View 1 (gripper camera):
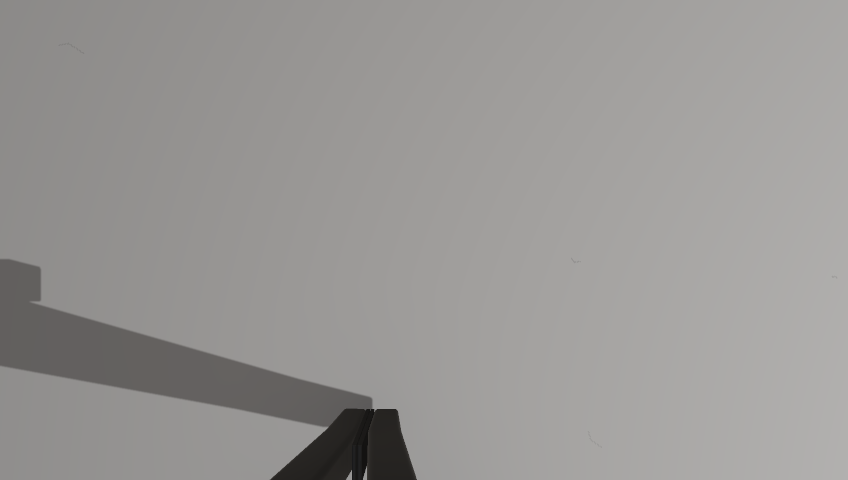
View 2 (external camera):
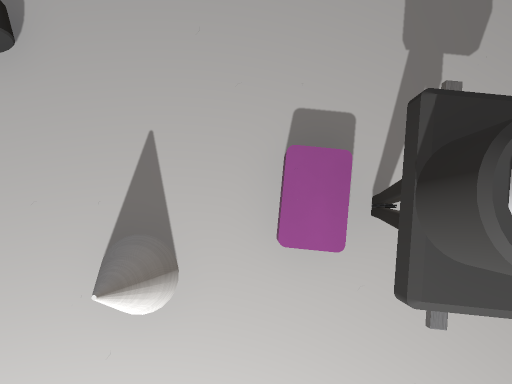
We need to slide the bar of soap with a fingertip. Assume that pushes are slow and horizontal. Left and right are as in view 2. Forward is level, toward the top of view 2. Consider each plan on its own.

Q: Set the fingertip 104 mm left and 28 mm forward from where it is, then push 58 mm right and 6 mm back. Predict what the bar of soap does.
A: It slides, and turns clockwise by about 25° (seen from above).

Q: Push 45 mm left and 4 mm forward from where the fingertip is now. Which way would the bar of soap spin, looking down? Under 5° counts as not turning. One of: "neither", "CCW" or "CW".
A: neither

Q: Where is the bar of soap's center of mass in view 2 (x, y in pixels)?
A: (313, 198)

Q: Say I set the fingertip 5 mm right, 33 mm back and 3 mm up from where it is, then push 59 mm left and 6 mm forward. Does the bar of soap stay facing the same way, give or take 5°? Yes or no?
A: No

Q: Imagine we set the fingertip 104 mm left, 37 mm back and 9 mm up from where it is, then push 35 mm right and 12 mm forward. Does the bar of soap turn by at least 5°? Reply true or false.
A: true

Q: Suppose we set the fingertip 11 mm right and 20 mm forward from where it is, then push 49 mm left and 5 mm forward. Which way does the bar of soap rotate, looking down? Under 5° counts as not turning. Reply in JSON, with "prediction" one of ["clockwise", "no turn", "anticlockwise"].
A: {"prediction": "anticlockwise"}

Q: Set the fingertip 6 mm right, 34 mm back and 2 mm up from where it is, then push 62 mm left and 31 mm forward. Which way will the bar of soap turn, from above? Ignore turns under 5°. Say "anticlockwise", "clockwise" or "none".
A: clockwise
